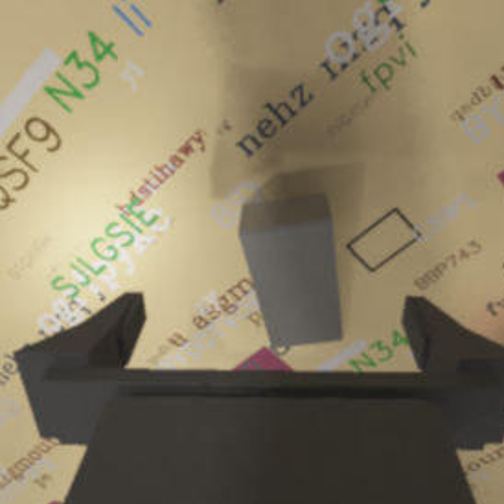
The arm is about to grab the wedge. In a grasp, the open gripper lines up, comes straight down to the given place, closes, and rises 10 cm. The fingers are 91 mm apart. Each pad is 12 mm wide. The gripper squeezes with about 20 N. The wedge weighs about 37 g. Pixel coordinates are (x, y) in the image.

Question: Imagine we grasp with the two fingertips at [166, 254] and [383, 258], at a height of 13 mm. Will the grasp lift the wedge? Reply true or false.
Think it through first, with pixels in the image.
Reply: Way in: clear.
The fingers overlap it by 9 mm from their tips.
Width at the pads: 37 mm
Once gripped, the pads press on it about 10° from head-on.
Weight: about 37 g
Center of mass: [293, 266], 8 mm horizontally from the middle of where it's gripped
The pads can hold that.
Answer: true
